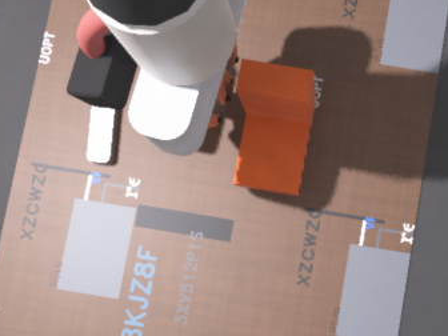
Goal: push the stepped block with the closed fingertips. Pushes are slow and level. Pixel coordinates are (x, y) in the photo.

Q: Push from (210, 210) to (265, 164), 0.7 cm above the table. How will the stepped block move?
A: It slides, and turns counterclockwise by about 10° (seen from above).
